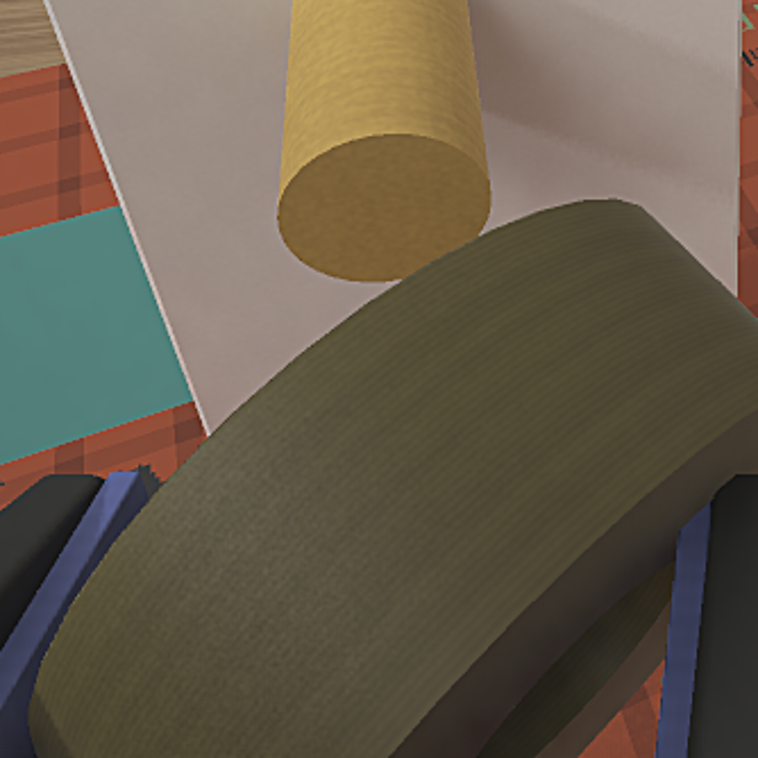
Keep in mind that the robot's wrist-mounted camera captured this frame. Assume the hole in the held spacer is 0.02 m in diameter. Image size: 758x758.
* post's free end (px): (387, 211)
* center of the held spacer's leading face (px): (403, 469)
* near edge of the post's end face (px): (384, 134)
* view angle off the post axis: 44°
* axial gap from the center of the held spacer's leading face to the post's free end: 2.38 cm
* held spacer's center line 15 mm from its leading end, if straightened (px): (410, 676)
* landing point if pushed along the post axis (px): (394, 233)
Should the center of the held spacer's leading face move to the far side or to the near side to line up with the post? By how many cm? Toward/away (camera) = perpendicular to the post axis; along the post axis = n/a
near side, 0.28 cm
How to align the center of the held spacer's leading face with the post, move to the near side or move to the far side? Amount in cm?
near side, 0.28 cm
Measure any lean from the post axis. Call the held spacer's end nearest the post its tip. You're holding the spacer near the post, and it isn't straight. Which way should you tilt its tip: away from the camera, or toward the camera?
away
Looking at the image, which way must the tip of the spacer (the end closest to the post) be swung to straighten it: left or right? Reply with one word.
right
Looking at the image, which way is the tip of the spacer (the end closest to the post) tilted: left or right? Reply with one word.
left
